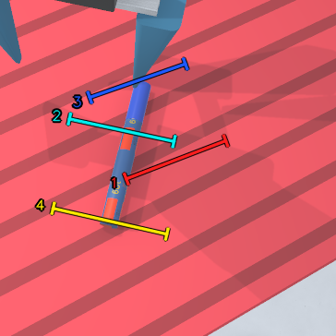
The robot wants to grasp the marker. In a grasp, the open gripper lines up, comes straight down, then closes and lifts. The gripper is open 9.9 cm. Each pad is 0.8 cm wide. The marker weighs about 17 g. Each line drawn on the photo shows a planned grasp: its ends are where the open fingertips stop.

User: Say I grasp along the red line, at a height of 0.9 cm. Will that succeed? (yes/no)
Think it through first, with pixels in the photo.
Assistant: Open fingertips: [126, 178] and [225, 140]
Way in: a finger hits the marker at [122, 174].
Answer: no
